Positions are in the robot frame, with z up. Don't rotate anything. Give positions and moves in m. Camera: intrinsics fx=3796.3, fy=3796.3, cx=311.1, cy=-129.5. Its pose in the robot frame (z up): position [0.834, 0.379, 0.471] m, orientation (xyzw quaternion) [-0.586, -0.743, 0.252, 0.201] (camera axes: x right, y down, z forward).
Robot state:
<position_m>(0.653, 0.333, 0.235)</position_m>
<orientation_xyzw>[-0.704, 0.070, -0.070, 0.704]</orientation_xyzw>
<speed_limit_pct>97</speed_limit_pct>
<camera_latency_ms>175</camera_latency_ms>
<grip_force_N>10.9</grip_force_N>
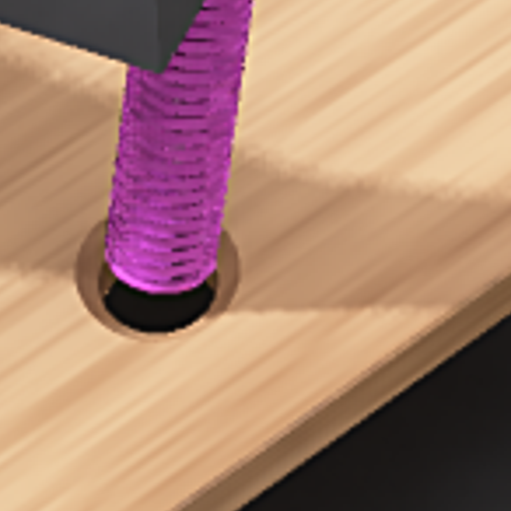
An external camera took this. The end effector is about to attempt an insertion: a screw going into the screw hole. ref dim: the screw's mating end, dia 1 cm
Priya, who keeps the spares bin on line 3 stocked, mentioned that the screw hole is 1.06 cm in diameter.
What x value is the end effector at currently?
0.653
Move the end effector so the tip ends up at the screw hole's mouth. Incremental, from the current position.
(0.001, 0.000, -0.001)
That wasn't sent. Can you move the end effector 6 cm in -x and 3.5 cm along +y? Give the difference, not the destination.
(-0.060, 0.035, 0.000)
